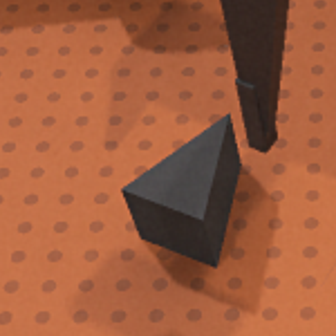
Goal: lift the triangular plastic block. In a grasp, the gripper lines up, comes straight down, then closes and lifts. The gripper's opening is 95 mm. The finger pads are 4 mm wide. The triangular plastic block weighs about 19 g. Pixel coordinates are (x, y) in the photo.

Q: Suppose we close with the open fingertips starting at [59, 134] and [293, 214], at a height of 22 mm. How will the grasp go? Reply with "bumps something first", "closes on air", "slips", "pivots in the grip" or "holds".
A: holds
